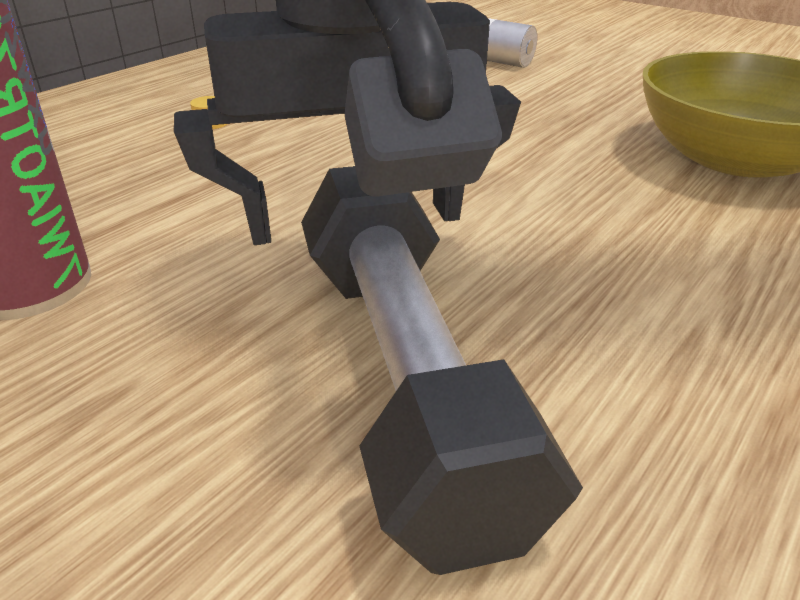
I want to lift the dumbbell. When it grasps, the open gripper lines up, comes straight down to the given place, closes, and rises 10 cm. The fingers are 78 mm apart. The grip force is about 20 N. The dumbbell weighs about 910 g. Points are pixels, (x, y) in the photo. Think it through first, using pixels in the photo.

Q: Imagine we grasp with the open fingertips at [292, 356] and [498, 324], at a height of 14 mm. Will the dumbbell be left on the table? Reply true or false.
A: Way in: clear.
The fingers overlap it by 22 mm from their tips.
Width at the pads: 23 mm
Once gripped, the pads press on it head-on.
Weight: about 910 g
Center of mass: [407, 322], 3 mm horizontally from the middle of where it's gripped
The pads can hold that.
Answer: false
